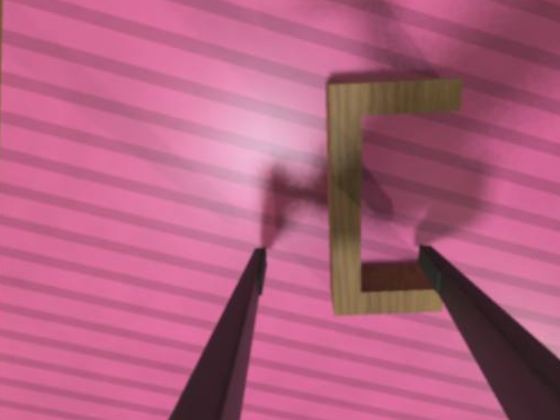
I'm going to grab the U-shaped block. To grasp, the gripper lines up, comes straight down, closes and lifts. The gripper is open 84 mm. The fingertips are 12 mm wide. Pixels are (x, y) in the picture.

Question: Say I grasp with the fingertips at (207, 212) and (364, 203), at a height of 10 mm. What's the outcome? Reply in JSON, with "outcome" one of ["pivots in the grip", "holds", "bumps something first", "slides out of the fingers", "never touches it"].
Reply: {"outcome": "holds"}
